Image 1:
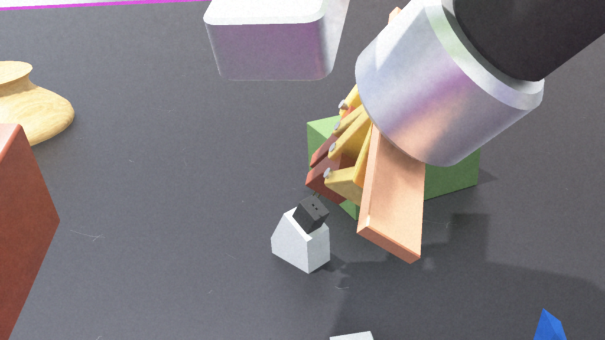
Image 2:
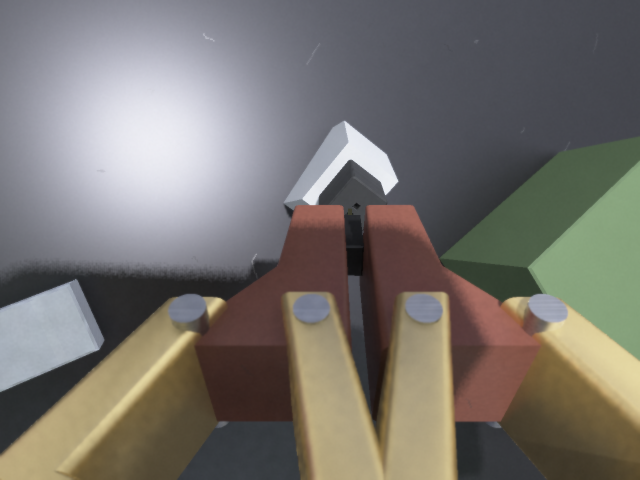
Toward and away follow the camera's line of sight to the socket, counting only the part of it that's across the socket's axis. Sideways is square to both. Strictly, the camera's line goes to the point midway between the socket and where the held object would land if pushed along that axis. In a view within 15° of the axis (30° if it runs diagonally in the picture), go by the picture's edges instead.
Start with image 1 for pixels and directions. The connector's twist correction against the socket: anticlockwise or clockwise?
The twist correction is clockwise.
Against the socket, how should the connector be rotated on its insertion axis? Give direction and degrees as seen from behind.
Clockwise 38.0°
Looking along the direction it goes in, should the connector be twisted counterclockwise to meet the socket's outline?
No.
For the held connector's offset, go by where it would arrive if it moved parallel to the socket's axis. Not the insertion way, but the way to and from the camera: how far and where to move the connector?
2.0 mm farther from the camera
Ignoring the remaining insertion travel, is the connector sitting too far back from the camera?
No.
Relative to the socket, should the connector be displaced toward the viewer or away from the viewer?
Away from the viewer
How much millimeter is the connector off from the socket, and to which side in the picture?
2.5 mm to the left
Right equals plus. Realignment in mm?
2.5 mm
